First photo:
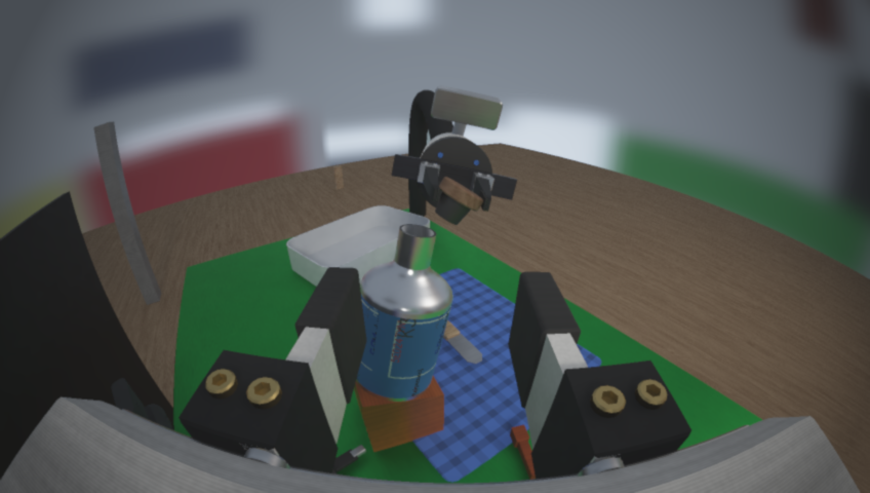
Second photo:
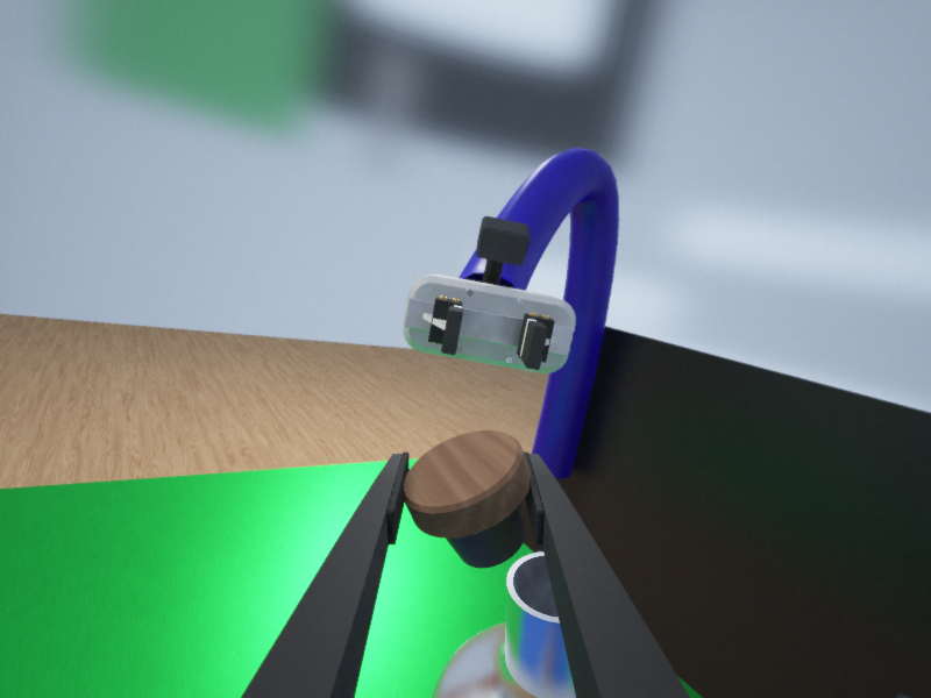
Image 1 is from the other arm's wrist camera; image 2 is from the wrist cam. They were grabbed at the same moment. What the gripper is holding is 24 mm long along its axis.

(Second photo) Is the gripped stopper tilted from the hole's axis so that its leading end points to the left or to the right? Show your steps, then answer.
Leading end at [491, 540]
20 mm back along its center line: [465, 478]
If it were straight, that would be at [492, 470]
The difference has a component of 25.9 px to the left
At about 4.0 px/mm, that's 25.9 / 4.0 = 6.5 mm
Its rear end leans asin(6.5 / 20) = 19° that way, so its leading end points to the right
Answer: Right
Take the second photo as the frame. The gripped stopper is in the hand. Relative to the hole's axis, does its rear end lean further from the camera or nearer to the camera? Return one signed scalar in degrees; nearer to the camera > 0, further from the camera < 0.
8
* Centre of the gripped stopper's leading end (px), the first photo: [446, 218]
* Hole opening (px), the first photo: [417, 230]
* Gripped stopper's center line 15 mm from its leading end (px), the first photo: [457, 199]
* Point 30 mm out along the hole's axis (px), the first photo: [425, 189]
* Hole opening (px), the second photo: [556, 583]
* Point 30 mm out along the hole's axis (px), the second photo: [561, 482]
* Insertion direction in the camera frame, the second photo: [0.00, 0.97, 0.25]
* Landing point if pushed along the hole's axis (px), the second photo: [490, 582]
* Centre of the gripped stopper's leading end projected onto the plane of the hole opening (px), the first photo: [442, 235]
